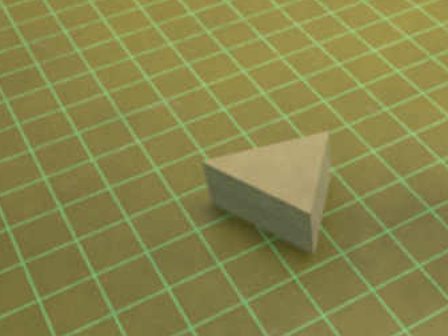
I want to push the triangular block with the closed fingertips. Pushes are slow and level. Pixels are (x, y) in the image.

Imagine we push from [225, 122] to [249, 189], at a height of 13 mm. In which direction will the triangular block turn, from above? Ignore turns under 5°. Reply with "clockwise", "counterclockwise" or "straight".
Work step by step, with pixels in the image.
In the image, it goes mostly down.
The center of mass is at [282, 188]. Projected to the push's height, it's at [282, 182].
The push's line passes left of the center of mass.
Pushing down, left of the center of mass, turns it counterclockwise.
Answer: counterclockwise
